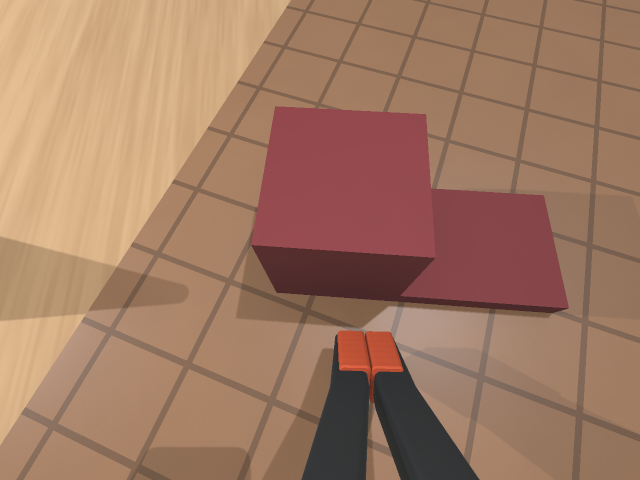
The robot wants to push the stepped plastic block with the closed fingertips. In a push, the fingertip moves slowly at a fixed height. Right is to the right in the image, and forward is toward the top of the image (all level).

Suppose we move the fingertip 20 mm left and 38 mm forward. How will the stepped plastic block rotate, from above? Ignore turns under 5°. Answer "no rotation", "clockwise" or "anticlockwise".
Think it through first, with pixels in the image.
The push goes from (363, 346) to (308, 247).
In the image, it goes mostly up.
The center of mass is at (369, 221). Projected to the push's height, it's at (367, 229).
The push's line passes left of the center of mass.
Pushing up, left of the center of mass, turns it clockwise.
Answer: clockwise
